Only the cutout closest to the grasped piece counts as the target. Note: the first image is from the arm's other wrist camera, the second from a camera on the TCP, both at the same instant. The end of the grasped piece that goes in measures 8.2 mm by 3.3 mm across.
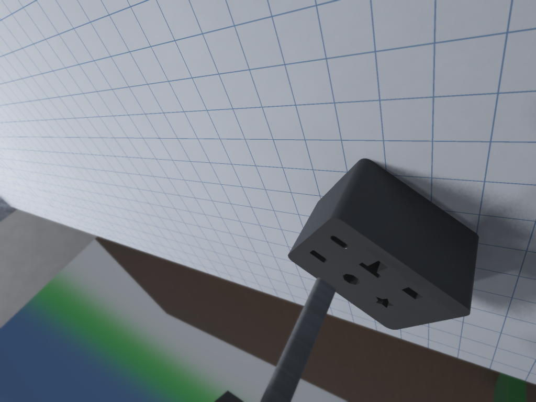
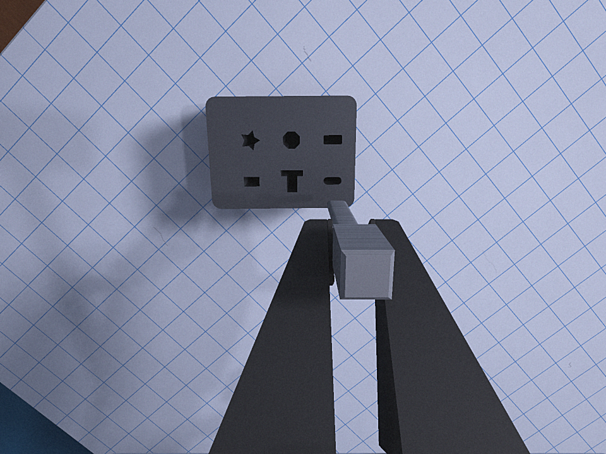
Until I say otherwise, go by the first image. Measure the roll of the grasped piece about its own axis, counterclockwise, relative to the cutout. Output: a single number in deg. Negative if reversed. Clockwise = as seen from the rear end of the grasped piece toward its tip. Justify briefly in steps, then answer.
Across its tip, its midline runs from [317, 278] to [335, 290]
Matched to the cutout, that would run from [317, 278] to [335, 290]
So it's rolled about 0°
=> 0

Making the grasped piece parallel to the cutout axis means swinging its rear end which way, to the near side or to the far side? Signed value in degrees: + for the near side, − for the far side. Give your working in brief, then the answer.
If it were straight, the grasped piece would be seen about 63° from end-on
It's seen about 63° from end-on
Its rear end leans 63 - 63 = 0°
=> 0

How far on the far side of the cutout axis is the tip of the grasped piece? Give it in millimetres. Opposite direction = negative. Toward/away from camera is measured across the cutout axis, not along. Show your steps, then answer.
Tip at [326, 284], cutout at [339, 242]
Gap along the axis ≈ 23.7 mm
Pushed straight in, it lands at [347, 236]
Its miss has a component of 8.3 px to the near side
Scale that way ≈ 1.39 px/mm
Offset = 8.3 / 1.39 = 6.0 mm
=> -6.0
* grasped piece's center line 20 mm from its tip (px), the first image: [304, 334]
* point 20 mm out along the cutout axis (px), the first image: [321, 280]
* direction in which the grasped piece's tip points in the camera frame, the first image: [0.47, -0.68, 0.57]
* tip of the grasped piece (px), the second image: [336, 204]
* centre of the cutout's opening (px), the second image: [332, 180]
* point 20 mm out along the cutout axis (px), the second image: [336, 187]
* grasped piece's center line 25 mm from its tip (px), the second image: [342, 218]
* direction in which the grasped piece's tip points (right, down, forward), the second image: [0.00, -0.25, 0.97]
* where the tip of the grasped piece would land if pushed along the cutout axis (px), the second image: [332, 194]

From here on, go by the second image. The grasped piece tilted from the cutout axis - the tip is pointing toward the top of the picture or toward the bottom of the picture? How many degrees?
0°
